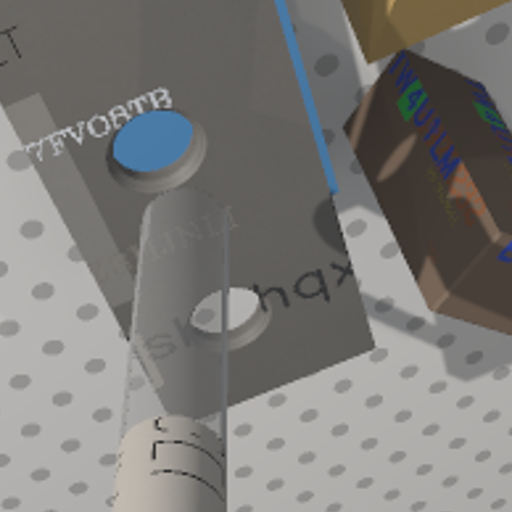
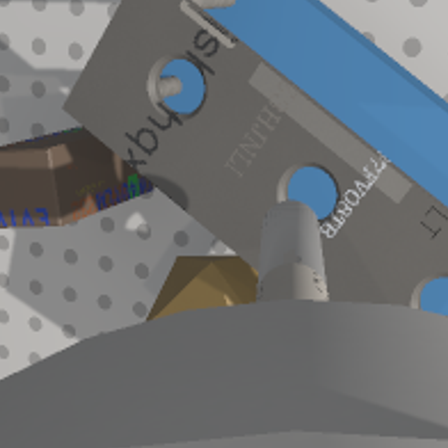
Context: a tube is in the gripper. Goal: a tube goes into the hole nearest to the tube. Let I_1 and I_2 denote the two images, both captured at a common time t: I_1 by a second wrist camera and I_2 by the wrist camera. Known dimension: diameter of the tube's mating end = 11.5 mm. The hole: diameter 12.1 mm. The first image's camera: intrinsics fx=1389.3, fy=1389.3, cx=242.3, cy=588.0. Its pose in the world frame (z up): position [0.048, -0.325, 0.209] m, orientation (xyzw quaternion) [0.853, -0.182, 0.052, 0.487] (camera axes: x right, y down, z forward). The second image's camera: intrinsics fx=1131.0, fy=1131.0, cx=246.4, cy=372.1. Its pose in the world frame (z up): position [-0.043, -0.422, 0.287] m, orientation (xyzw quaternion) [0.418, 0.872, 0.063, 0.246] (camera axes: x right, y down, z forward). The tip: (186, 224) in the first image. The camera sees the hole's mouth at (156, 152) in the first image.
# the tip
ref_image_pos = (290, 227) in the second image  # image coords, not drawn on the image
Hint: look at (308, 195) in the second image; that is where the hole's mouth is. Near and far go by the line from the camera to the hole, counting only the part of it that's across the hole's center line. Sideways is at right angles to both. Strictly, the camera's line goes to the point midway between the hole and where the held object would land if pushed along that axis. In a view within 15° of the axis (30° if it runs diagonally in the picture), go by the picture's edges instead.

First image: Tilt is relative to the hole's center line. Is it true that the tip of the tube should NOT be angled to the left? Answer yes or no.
no

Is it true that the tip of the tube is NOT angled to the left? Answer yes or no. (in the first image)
yes

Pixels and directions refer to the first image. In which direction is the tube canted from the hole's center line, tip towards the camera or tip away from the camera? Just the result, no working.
Away

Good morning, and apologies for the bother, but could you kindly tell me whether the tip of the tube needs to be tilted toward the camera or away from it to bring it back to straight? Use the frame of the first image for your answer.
Toward

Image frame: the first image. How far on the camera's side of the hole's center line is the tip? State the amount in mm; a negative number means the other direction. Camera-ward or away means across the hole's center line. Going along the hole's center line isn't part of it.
4.0
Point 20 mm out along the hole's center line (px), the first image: (191, 248)
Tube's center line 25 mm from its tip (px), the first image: (179, 330)
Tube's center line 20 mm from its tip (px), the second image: (291, 251)
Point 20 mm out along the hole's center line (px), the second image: (276, 213)
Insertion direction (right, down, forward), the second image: [0.38, -0.32, 0.87]
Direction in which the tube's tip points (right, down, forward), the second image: [0.03, -0.35, 0.93]
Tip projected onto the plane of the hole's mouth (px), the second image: (320, 208)
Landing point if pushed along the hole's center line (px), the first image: (151, 129)
